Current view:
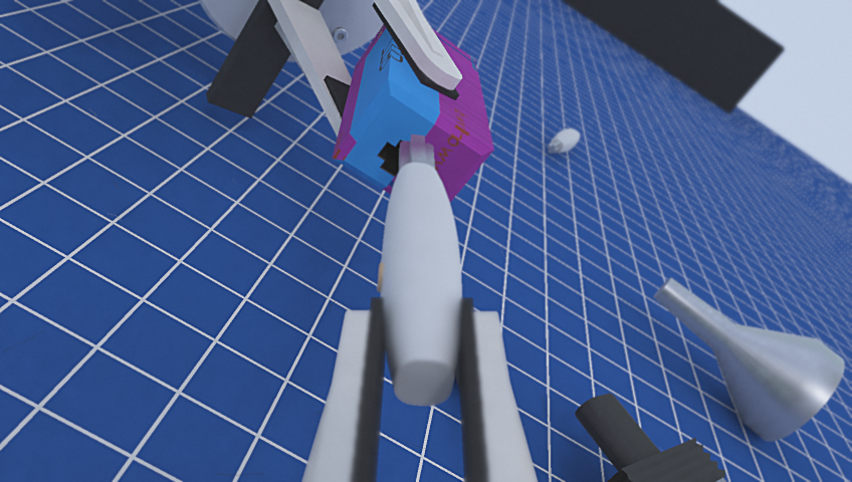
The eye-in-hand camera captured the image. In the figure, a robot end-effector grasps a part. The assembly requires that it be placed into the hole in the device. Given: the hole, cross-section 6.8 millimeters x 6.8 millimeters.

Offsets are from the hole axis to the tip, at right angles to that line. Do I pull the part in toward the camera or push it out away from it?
Push it out away from the camera, 4.8 mm.
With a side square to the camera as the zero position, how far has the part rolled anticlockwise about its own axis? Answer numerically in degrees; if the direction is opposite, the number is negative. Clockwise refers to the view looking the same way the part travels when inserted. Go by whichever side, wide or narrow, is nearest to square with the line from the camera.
-8.5
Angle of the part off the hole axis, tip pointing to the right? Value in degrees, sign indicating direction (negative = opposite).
-1.4
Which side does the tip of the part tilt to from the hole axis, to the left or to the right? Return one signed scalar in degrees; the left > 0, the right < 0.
1.4
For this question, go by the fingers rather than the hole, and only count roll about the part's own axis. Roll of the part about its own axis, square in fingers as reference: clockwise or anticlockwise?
Clockwise
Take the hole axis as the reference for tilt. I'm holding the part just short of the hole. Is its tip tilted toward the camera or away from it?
Toward the camera.
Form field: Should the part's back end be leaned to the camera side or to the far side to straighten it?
The back end should be leaned 2.2° to the camera side.
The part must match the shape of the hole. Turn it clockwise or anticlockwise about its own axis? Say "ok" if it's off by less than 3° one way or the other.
Clockwise
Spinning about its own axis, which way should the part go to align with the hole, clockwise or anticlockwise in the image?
It should go clockwise.
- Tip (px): (415, 146)
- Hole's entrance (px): (397, 158)
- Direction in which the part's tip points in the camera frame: [-0.03, -0.57, 0.82]
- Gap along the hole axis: 4.6 mm
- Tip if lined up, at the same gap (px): (396, 169)
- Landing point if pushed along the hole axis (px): (416, 136)
